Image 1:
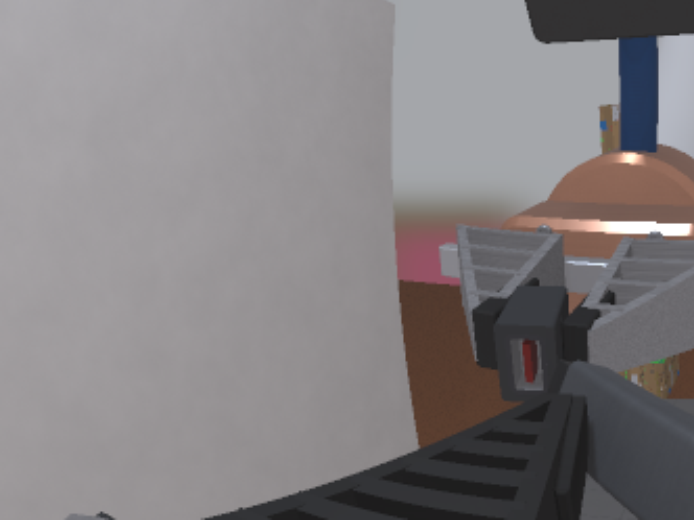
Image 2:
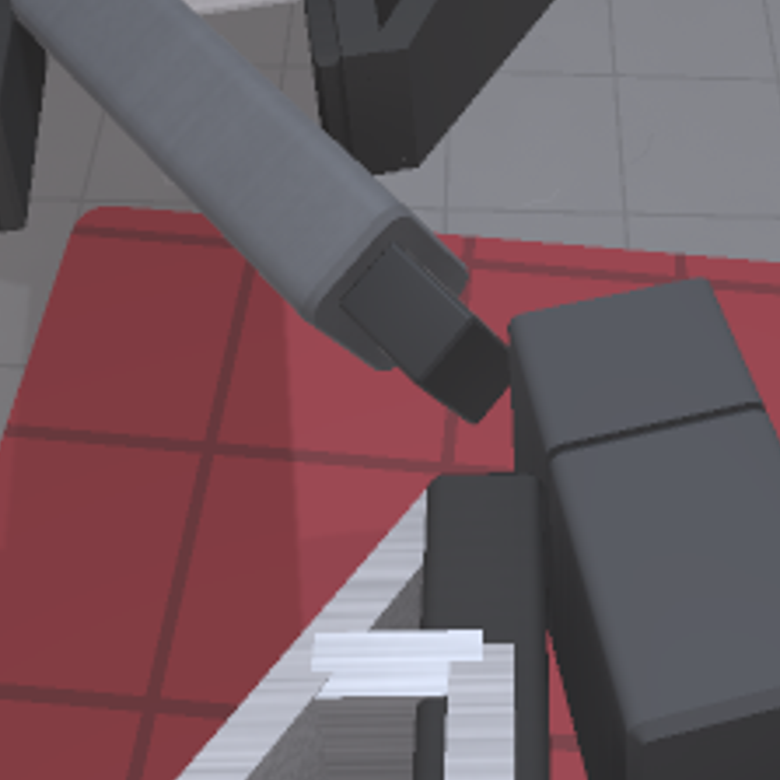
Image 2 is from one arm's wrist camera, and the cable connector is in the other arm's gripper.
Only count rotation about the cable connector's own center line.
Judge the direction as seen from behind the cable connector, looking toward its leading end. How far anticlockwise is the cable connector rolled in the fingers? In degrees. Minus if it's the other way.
-24
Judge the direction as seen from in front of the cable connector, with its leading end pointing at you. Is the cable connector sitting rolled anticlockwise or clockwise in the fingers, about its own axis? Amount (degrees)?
24° anticlockwise
